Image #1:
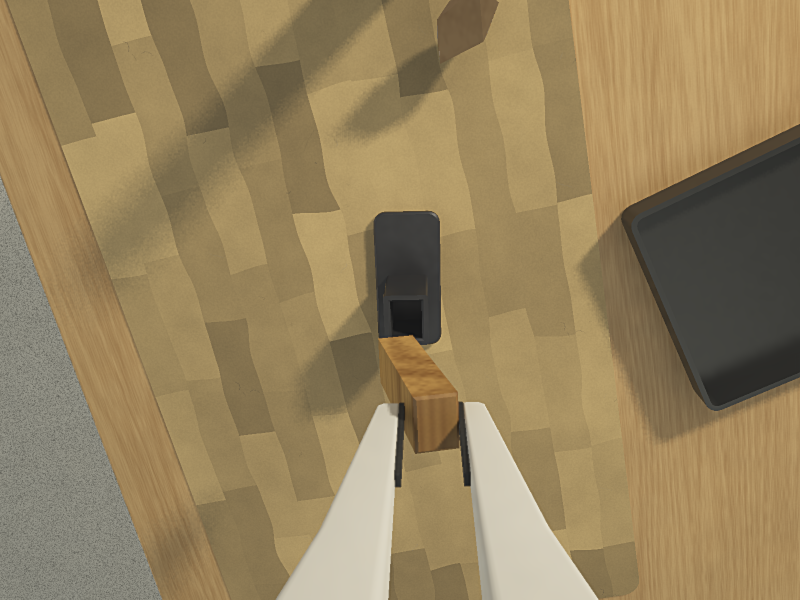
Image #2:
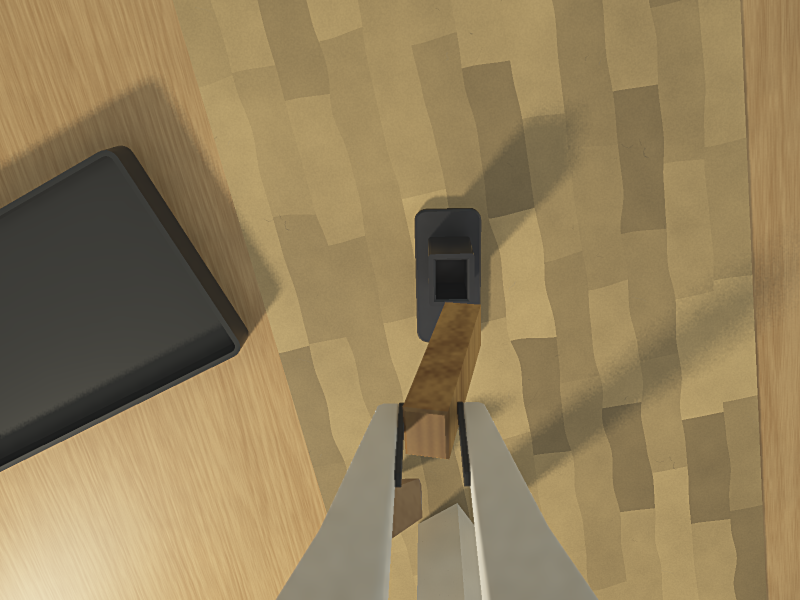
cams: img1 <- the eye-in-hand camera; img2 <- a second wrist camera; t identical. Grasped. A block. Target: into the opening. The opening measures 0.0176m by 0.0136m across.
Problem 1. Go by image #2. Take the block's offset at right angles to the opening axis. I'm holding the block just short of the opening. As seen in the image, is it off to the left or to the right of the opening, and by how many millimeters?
To the right, 2 mm
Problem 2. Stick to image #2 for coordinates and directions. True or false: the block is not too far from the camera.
False
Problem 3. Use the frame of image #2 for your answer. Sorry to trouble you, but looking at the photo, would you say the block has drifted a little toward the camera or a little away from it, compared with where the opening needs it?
away
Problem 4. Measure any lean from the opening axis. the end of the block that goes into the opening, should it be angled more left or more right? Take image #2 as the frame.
left
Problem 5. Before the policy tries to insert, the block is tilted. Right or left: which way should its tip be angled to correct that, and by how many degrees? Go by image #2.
Left, 14 degrees
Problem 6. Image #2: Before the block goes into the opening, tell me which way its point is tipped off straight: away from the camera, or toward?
Toward
